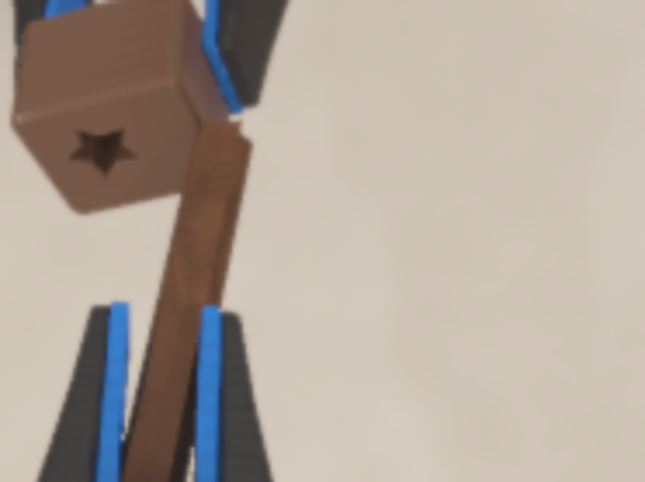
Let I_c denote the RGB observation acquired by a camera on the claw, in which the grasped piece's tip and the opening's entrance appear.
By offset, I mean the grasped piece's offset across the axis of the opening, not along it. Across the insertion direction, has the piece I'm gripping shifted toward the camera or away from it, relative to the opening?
It has shifted toward the camera.

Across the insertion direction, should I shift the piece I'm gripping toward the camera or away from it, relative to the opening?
I should shift it away from the camera.

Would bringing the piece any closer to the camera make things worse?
Yes

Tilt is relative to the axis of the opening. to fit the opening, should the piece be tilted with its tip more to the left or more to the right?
left

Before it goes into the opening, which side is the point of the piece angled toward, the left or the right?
It's angled toward the right.

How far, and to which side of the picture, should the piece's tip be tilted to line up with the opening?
9.1° to the left

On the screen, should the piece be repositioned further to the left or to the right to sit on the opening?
It should be repositioned further to the left.

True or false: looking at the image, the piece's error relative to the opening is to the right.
True

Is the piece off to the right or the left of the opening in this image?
The right

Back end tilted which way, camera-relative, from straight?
Away from the camera.

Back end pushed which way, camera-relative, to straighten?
Toward the camera.

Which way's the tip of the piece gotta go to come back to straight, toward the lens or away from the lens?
Away
